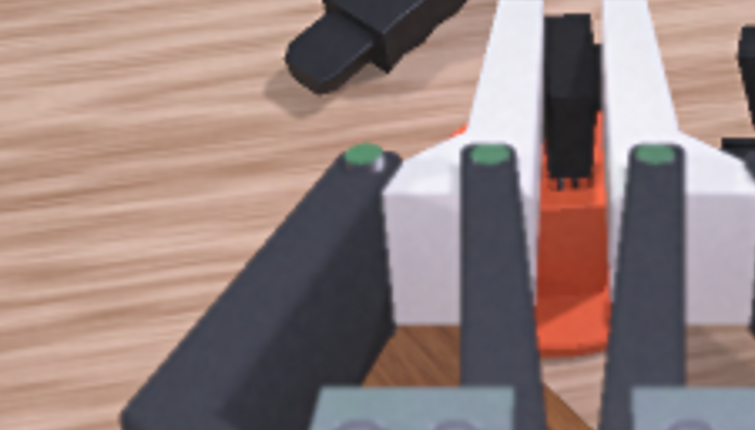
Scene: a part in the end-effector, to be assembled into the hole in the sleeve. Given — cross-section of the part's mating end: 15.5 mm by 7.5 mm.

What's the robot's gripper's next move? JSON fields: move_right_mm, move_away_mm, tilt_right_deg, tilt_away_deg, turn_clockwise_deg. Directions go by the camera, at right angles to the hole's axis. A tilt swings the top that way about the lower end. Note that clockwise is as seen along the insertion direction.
{"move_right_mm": 0.1, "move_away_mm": -0.1, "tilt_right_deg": 0, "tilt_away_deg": 0, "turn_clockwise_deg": 0}

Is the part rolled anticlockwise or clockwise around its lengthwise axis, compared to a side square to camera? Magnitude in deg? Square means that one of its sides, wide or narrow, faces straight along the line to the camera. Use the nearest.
Anticlockwise, 8°

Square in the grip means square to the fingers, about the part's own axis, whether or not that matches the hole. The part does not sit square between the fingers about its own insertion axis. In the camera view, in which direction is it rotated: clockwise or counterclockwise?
Counterclockwise

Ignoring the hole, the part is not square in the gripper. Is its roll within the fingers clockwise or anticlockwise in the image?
Anticlockwise
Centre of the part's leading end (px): (566, 142)
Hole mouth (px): (566, 151)
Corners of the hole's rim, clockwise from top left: (539, 115), (585, 113), (595, 188), (547, 191)
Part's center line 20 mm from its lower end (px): (570, 68)
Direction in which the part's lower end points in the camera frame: [-0.03, 0.64, 0.77]
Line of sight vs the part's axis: 36°
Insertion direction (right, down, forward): [-0.03, 0.64, 0.77]
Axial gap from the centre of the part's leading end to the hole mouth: 2.6 mm
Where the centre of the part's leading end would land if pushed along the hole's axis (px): (566, 150)
